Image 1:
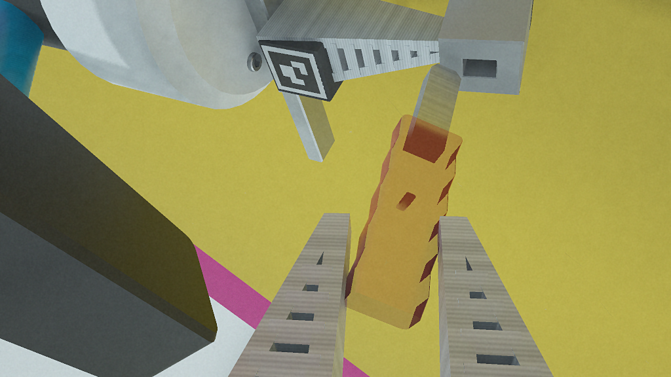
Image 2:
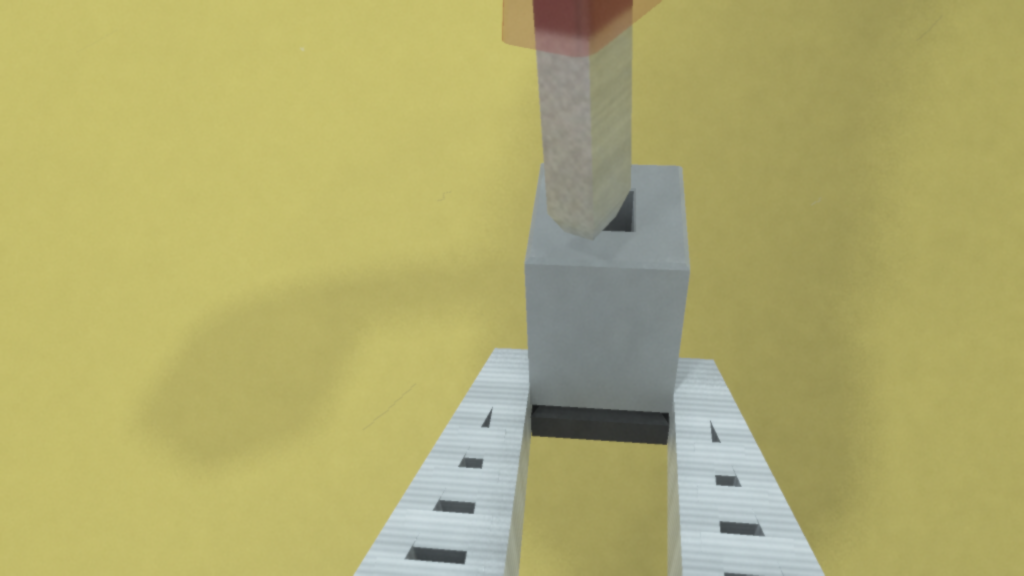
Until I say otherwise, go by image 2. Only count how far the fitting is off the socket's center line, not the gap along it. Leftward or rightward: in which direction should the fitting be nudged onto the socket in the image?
Rightward
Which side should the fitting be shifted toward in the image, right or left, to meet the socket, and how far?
Right, 1.5 mm
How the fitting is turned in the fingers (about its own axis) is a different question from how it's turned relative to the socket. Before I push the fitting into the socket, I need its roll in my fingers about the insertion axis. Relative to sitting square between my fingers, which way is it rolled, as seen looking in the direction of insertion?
Clockwise
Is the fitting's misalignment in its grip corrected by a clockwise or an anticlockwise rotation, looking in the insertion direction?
Anticlockwise
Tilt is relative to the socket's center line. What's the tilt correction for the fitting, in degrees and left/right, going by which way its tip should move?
3° left
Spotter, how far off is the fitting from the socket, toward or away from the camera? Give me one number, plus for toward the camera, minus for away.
+6.0 mm
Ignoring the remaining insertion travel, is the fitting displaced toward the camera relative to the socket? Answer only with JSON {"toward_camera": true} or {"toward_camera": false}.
{"toward_camera": true}
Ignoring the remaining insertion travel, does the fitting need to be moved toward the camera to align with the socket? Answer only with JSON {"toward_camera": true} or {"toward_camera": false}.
{"toward_camera": false}
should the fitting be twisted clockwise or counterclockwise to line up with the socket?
counterclockwise
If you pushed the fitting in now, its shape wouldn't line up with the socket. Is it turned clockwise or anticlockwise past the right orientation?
It's turned clockwise past it.
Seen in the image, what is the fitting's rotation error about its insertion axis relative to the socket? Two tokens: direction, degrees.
clockwise 27
